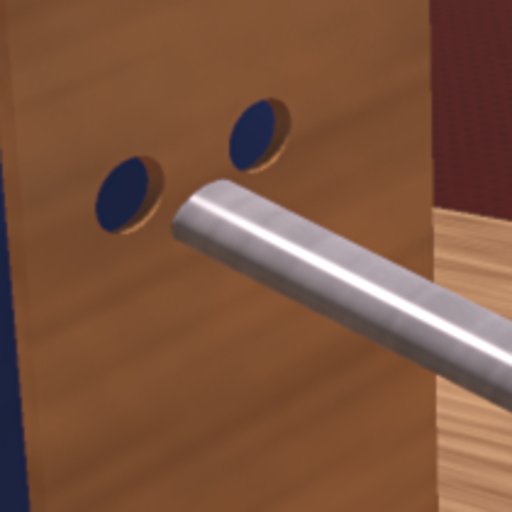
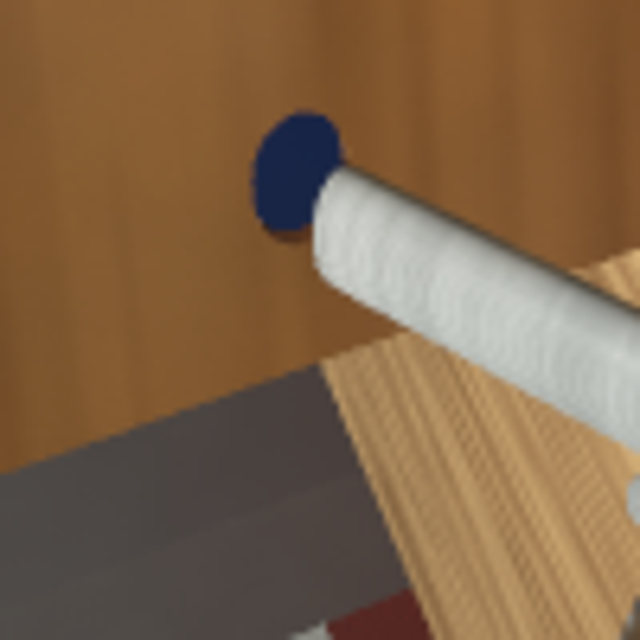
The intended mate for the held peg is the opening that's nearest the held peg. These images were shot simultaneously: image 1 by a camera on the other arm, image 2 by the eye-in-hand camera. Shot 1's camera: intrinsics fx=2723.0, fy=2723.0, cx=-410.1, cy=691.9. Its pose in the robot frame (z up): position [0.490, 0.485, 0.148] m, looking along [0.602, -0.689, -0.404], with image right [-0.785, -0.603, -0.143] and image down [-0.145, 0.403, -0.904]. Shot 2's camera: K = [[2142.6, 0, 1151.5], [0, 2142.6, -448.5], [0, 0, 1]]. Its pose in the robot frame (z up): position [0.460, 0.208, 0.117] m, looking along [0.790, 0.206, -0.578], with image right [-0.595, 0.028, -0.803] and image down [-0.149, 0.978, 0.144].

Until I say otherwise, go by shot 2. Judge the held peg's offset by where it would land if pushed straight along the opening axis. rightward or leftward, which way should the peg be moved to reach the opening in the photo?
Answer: leftward
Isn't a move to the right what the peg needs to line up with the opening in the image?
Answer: No
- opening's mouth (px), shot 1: (130, 195)
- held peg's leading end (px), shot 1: (199, 209)
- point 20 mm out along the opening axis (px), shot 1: (333, 213)
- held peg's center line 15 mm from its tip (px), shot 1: (349, 285)
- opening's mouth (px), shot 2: (301, 178)
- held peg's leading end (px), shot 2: (343, 225)
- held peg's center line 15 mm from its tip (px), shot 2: (503, 309)
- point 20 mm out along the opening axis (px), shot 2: (398, 345)
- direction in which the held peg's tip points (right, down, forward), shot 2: [-0.85, -0.19, 0.50]
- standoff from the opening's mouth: 0.69 cm
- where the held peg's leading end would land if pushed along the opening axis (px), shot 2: (312, 172)
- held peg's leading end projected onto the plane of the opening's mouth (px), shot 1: (132, 202)
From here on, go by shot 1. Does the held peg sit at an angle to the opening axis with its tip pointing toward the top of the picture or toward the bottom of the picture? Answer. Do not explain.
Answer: up
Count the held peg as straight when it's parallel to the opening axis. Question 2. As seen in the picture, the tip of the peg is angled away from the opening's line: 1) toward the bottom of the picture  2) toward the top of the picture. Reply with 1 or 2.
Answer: 2
